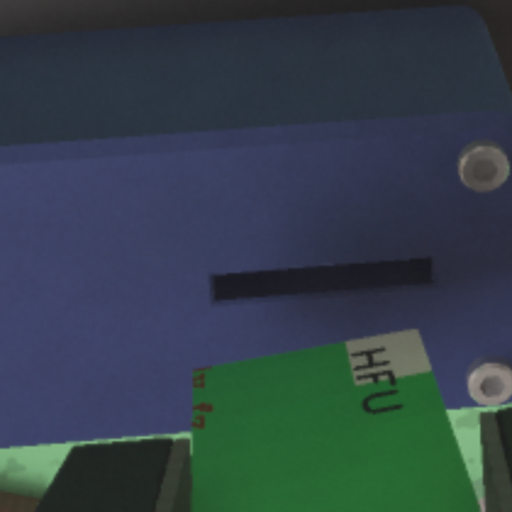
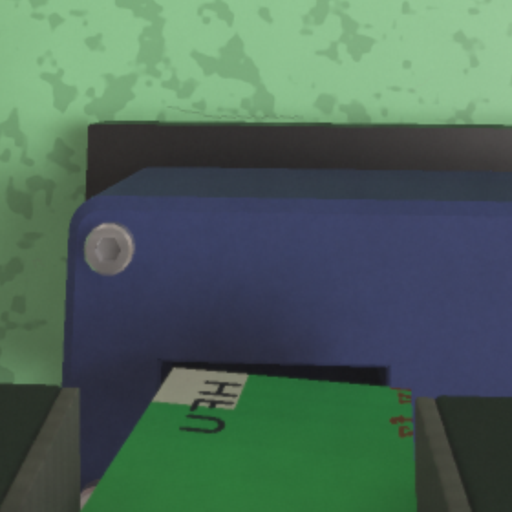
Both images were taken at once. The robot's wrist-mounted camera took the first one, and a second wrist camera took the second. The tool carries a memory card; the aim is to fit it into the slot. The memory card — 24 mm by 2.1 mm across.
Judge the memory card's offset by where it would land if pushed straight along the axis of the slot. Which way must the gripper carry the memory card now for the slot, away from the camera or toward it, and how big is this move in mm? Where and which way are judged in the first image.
Toward the camera, 2.7 mm.

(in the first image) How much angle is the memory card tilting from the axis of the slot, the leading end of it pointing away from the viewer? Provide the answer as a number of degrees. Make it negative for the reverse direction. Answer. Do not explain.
+5

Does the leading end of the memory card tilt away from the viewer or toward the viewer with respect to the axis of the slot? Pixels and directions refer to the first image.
away

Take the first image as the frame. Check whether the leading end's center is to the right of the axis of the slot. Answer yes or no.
no

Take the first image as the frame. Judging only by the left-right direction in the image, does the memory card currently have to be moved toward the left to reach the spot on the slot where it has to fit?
No

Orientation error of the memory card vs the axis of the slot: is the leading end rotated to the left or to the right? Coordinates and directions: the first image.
left

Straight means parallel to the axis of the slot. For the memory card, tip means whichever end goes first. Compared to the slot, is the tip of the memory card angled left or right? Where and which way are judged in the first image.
Left.
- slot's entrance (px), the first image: [323, 281]
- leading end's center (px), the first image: [307, 356]
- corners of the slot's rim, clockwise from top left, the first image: [212, 277], [432, 259], [434, 285], [214, 303]
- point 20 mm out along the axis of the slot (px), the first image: [321, 421]
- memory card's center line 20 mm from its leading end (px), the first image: [333, 507]
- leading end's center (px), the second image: [289, 388]
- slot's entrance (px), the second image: [272, 381]
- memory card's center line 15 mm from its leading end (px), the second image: [262, 478]
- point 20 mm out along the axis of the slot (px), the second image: [268, 476]
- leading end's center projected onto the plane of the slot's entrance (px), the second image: [288, 357]
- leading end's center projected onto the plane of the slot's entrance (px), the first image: [309, 302]
